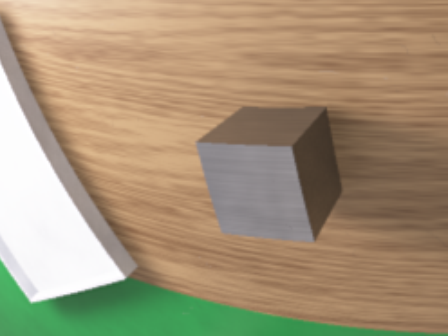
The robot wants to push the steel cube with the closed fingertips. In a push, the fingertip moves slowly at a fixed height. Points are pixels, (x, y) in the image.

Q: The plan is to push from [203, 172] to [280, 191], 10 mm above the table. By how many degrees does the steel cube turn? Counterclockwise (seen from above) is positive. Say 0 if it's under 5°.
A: 31
